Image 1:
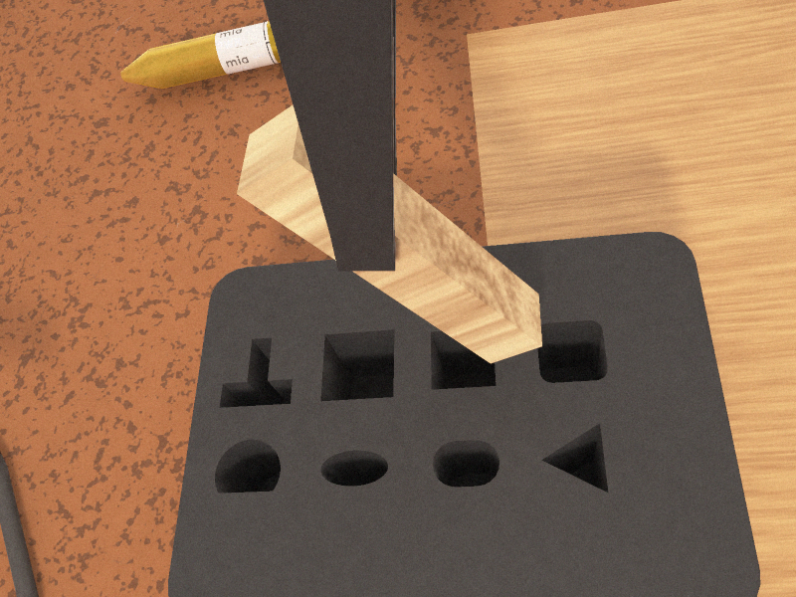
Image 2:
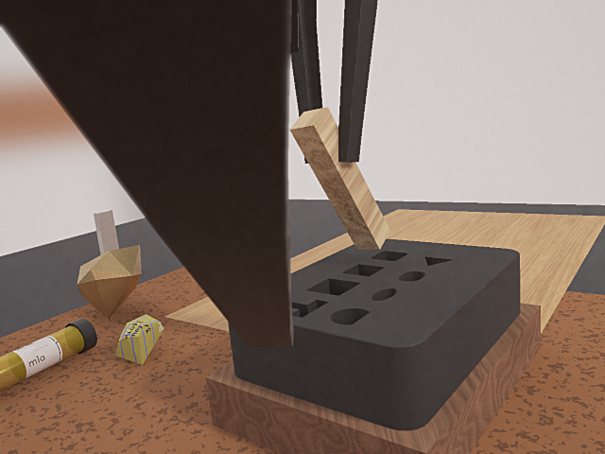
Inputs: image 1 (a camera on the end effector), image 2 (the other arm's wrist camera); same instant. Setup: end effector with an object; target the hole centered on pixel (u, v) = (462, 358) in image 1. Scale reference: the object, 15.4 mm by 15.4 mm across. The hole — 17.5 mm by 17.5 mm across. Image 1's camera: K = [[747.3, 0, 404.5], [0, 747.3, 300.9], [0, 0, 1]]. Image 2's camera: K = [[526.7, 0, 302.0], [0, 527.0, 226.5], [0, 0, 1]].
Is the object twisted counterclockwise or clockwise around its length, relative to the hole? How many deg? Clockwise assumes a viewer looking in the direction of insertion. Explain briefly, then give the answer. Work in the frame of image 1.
Across its bottom, its midline runs from (489, 337) to (540, 319)
Matched to the hole, that would run from (489, 337) to (540, 319)
So it's rolled about 0°
Answer: 0°
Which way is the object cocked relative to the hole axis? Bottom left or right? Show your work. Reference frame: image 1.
Bottom at (514, 328)
50 mm back along its center line: (386, 233)
If it were straight, that would be at (503, 220)
The difference has a component of 118.3 px left
At about 4.81 px/mm, that's 118.3 / 4.81 = 24.6 mm
Its rear end leans asin(24.6 / 50) = 29° that way, so its bottom points right
Answer: right
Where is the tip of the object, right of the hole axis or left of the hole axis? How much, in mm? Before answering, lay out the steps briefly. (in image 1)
Bottom at (514, 328), hole at (462, 358)
Gap along the axis ≈ 13.4 mm
Pushed straight in, it lands at (516, 350)
Its miss has a component of 55.0 px right
Scale that way ≈ 3.66 px/mm
Offset = 55.0 / 3.66 = 15.0 mm
Answer: right, 15.0 mm
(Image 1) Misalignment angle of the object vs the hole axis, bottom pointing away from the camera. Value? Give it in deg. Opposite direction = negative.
-9
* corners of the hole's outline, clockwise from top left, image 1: (430, 331), (492, 327), (495, 385), (431, 389)
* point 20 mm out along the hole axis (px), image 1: (454, 326)
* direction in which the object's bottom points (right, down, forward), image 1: [0.64, 0.43, 0.63]
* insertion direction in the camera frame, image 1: [0.17, 0.47, 0.87]
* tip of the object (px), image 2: (373, 239)
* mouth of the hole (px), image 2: (363, 270)
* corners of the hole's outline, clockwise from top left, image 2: (341, 272), (358, 264), (385, 267), (369, 276)
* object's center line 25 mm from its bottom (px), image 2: (356, 207)
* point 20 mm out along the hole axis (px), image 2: (360, 235)
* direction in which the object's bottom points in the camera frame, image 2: [0.45, 0.73, 0.52]
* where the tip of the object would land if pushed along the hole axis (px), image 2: (375, 262)
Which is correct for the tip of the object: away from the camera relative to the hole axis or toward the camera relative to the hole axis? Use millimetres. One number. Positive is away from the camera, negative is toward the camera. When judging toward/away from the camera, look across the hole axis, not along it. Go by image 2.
13.4
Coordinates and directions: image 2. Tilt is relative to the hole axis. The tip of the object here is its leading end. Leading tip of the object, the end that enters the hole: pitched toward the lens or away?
Away
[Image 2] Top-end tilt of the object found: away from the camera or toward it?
The top end is tilted 24° toward the camera.
